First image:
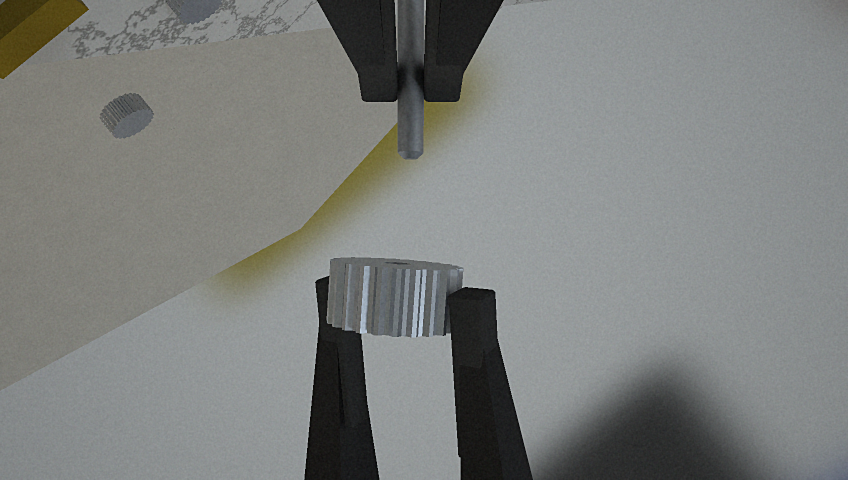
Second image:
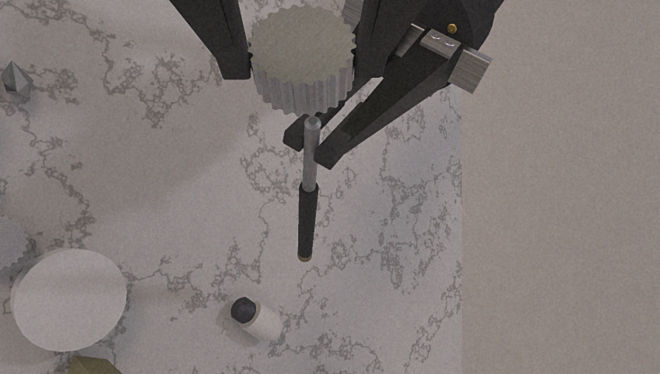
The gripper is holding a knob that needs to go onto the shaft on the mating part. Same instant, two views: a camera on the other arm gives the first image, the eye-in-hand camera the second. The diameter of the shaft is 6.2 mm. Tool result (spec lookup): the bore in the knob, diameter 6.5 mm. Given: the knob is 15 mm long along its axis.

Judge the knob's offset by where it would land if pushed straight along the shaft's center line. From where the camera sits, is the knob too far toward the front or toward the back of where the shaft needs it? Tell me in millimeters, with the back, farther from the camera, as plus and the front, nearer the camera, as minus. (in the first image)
+1.9 mm
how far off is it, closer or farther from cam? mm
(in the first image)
farther, 1.9 mm
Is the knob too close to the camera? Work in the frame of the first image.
No.
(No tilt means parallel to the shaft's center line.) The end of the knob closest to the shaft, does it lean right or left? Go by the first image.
It leans right.
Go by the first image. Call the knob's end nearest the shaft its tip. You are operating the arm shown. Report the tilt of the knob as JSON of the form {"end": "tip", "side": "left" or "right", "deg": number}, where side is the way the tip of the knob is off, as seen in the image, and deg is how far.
{"end": "tip", "side": "right", "deg": 4}
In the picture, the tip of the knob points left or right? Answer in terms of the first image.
right
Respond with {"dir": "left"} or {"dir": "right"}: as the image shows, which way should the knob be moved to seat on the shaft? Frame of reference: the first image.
{"dir": "right"}
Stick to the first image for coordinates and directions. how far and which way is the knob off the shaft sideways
3.1 mm left
